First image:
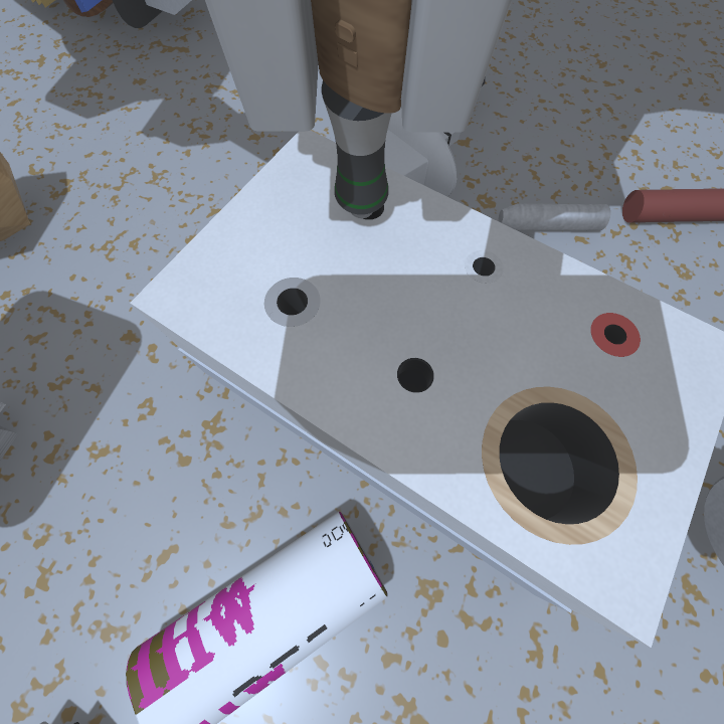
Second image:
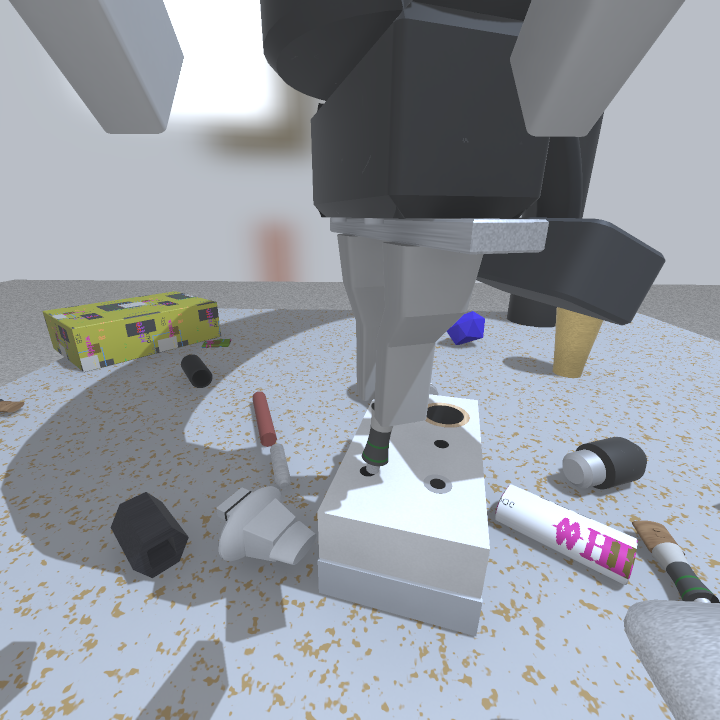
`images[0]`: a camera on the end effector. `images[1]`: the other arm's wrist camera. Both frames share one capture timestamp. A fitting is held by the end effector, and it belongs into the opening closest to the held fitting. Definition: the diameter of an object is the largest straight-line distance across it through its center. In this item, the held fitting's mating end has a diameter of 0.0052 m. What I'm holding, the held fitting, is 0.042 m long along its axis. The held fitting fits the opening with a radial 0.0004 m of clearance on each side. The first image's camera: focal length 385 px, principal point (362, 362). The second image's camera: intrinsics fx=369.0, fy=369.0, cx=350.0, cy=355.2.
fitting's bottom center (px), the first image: (361, 207)
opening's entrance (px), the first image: (368, 207)
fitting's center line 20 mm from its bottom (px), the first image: (360, 131)
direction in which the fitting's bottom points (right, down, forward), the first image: [0.01, 0.21, 0.98]
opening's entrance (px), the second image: (367, 471)
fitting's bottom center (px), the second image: (372, 469)
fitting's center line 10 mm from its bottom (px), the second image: (377, 448)
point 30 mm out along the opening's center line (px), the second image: (369, 403)
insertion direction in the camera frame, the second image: [0.00, 0.93, 0.36]
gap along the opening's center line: 1.4 mm
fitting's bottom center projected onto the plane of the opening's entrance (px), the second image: (372, 472)
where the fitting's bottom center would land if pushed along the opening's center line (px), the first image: (361, 212)
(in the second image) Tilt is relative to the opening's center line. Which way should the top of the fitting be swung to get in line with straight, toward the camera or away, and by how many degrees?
Toward the camera, 2°
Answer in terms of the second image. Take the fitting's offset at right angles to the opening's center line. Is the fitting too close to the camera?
Yes.
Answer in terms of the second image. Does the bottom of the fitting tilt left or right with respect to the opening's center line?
left
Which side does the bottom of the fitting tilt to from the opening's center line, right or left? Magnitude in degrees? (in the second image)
9° left
